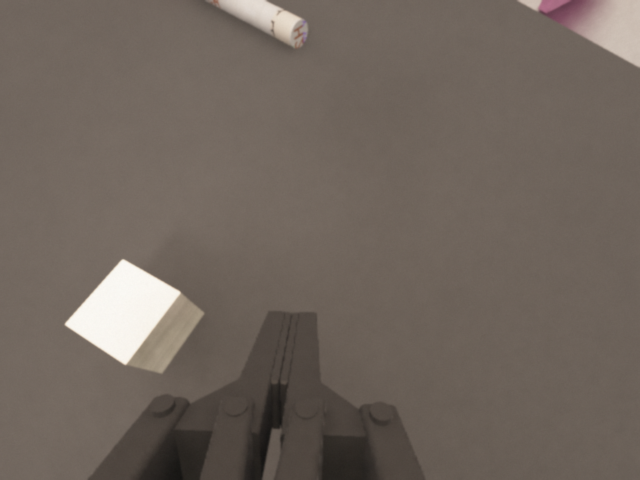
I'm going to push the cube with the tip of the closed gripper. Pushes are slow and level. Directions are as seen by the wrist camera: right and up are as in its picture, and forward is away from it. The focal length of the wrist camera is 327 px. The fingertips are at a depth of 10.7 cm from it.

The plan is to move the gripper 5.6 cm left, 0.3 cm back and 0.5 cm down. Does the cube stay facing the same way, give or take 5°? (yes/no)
no

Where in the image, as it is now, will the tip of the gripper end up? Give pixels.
(117, 351)

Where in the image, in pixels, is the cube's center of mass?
(142, 318)

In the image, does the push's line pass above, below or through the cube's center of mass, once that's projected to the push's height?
Below it
